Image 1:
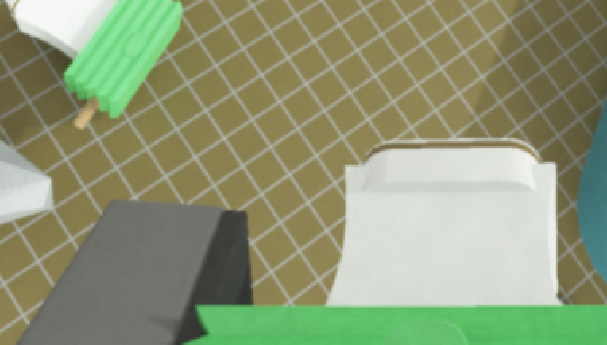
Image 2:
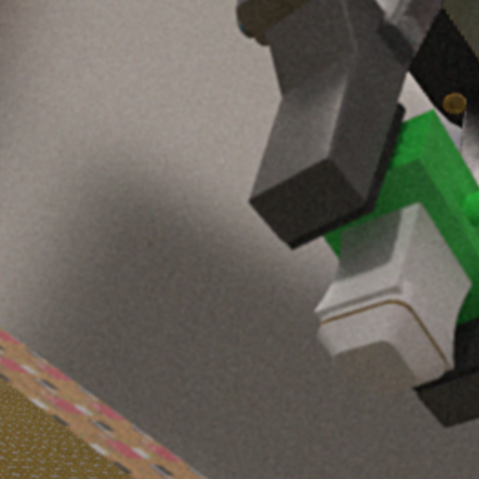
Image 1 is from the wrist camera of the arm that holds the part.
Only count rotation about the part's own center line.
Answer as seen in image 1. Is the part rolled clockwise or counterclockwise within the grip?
counterclockwise
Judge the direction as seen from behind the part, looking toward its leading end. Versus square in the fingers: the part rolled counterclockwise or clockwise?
counterclockwise
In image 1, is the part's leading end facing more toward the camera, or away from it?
away
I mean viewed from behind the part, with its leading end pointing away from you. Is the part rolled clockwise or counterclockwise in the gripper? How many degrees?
counterclockwise, 5°
